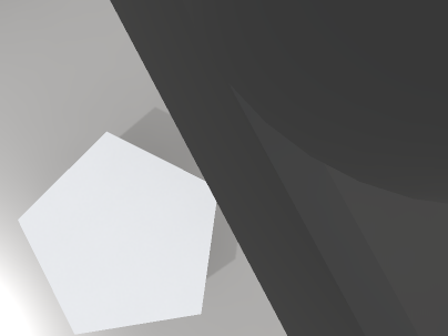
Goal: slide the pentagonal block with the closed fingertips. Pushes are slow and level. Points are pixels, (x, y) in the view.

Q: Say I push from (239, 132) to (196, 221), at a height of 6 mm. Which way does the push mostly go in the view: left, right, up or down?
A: down

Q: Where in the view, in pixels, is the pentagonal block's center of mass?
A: (120, 235)

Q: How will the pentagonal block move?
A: It slides, and turns clockwise by about 15° (seen from above).
